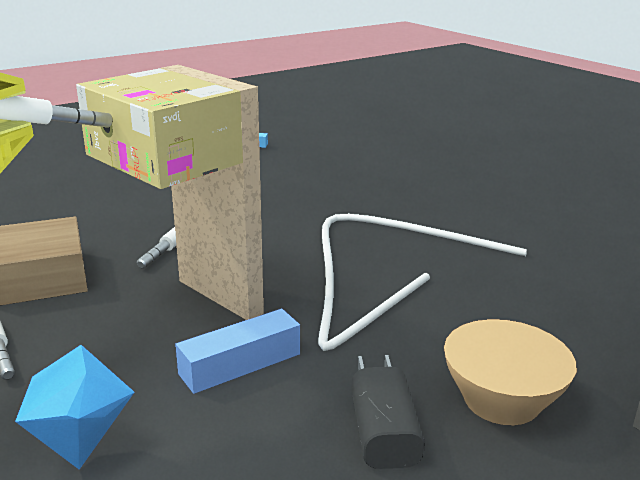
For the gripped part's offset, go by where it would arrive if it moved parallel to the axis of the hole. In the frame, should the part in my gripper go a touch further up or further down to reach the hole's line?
down

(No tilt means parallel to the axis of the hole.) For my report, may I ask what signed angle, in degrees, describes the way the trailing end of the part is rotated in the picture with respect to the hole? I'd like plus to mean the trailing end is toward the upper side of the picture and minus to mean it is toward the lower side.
+18°

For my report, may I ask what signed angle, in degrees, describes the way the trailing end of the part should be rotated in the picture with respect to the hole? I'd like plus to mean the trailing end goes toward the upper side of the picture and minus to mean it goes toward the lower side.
-18°

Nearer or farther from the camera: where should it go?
farther

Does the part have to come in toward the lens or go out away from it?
out

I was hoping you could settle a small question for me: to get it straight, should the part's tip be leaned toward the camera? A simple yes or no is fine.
Yes
